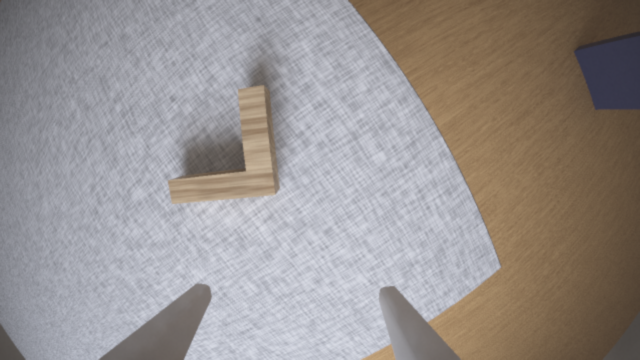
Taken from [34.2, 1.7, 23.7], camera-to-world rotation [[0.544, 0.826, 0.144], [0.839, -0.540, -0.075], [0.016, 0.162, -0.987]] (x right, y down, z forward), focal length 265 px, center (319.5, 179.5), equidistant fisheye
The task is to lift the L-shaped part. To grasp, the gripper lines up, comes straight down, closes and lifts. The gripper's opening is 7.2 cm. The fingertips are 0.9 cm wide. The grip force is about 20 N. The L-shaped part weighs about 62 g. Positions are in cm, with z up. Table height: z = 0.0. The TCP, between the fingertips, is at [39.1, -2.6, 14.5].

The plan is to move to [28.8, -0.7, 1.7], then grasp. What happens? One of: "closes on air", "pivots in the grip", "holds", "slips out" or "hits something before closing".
holds

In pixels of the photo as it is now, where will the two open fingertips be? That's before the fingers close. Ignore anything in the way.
[216, 102] and [299, 98]
